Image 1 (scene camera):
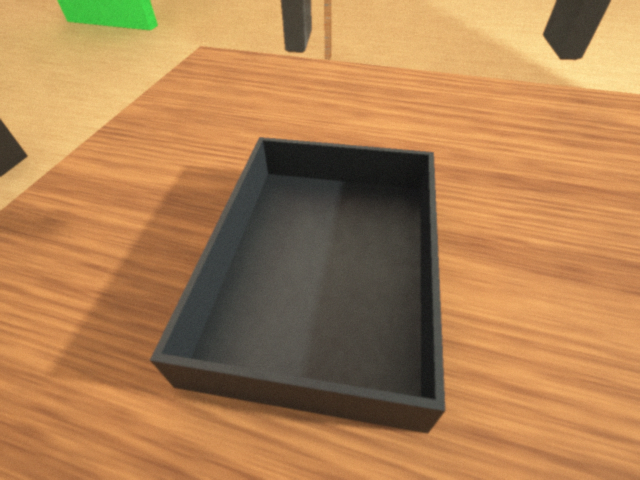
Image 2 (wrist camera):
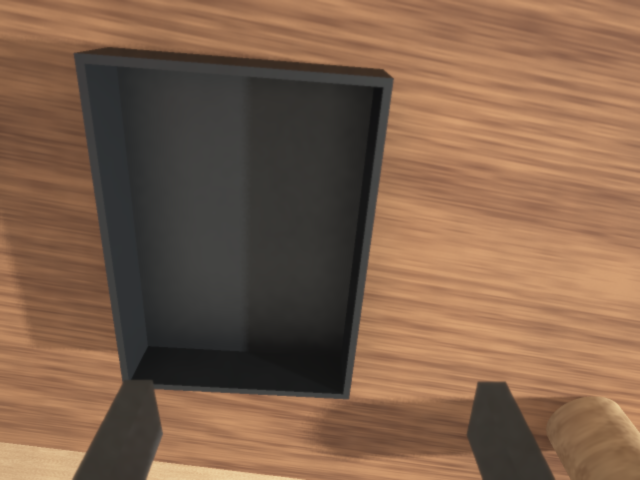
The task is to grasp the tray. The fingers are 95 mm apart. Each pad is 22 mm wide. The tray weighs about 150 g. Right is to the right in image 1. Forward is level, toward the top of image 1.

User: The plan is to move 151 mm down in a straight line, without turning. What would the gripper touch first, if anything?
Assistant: The tray
